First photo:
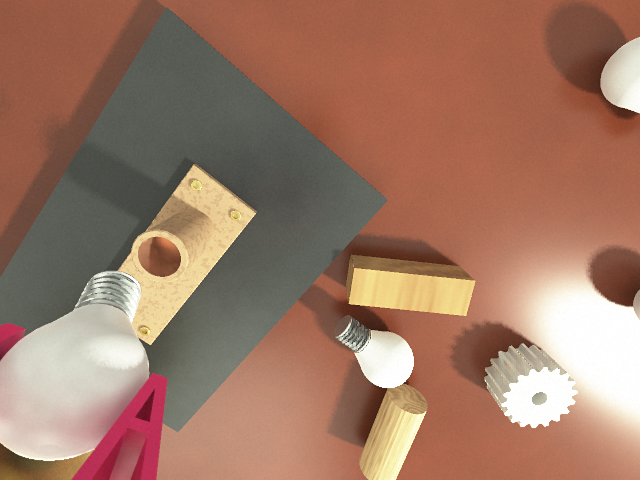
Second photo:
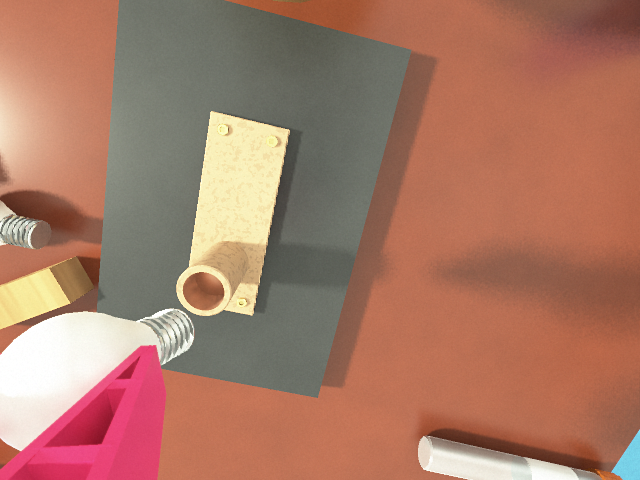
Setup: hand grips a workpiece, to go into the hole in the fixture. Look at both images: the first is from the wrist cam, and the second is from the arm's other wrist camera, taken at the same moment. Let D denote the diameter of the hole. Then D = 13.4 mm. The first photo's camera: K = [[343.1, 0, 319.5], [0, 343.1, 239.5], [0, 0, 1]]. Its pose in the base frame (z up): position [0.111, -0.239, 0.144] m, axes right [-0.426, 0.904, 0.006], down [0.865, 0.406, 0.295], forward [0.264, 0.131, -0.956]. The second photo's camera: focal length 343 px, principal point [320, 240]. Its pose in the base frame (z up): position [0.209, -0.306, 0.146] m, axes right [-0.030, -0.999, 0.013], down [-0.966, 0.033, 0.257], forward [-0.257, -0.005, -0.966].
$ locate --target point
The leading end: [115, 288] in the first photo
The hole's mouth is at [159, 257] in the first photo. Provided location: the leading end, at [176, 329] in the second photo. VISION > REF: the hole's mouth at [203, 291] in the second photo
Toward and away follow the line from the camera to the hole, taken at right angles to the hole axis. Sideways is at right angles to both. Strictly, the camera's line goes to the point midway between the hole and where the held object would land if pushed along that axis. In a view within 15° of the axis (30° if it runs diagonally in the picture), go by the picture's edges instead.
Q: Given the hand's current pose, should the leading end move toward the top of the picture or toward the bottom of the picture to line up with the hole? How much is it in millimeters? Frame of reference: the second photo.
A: 0 mm

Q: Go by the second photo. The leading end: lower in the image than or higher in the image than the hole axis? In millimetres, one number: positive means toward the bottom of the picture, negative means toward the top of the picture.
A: 0

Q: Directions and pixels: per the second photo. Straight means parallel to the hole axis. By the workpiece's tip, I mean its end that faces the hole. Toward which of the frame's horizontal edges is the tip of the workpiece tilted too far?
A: Toward the bottom edge

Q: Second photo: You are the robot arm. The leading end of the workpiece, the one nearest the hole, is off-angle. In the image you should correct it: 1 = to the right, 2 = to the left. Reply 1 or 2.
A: 2
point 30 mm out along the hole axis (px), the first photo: [101, 302]
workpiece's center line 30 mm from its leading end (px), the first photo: [68, 400]
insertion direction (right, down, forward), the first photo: [-0.01, -0.29, 0.96]
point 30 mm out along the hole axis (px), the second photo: [163, 342]
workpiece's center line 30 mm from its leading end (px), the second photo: [56, 388]
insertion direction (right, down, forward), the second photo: [-0.01, -0.26, 0.97]
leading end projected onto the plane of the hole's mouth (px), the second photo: [205, 292]
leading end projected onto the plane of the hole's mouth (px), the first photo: [158, 255]
